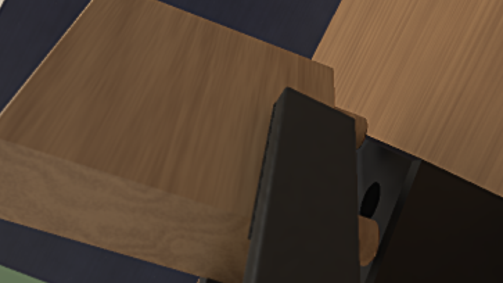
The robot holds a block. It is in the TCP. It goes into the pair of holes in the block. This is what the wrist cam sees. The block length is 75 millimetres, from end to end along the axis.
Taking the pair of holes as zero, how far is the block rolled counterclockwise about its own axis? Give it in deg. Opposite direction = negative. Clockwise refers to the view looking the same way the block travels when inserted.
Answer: -36
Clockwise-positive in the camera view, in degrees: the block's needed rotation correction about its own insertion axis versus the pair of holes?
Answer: -36°
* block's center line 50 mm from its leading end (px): (162, 112)
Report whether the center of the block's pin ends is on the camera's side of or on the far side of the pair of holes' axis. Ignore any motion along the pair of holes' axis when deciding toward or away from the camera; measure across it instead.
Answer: camera's side
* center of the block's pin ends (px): (365, 182)
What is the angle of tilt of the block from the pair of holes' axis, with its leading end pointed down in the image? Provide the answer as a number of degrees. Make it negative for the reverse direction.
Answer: -5
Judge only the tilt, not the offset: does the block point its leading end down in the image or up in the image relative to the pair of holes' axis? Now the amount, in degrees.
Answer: up, 5 deg
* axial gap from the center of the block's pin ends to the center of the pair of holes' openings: 3.3 mm
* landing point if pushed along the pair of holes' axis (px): (377, 188)
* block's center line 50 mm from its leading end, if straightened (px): (171, 93)
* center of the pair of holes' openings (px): (349, 186)
